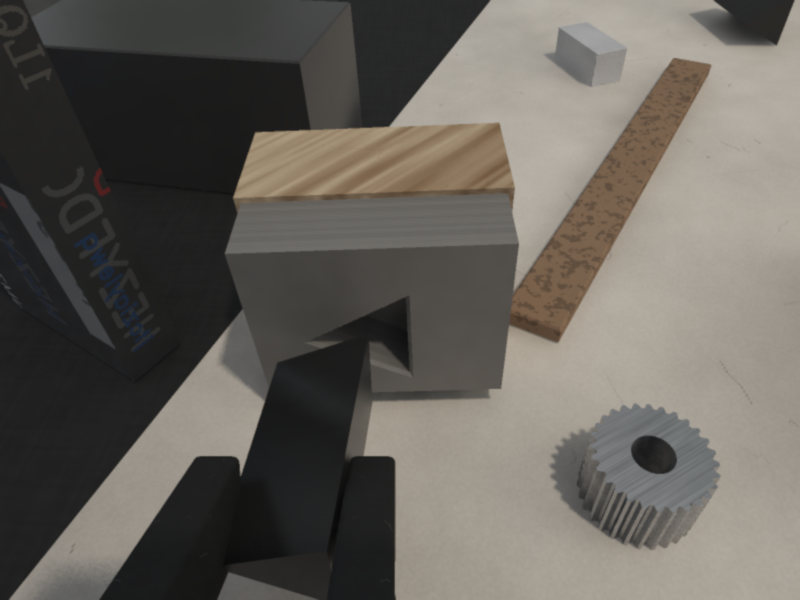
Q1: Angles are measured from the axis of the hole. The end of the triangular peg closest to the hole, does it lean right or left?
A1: It leans right.

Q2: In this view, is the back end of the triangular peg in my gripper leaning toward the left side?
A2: Yes

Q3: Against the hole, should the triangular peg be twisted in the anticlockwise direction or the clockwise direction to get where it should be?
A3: anticlockwise

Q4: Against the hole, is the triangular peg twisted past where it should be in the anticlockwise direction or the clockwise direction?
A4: clockwise

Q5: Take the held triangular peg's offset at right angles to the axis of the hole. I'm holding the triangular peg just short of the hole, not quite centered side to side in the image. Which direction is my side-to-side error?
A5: Leftward.

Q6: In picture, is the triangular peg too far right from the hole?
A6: No
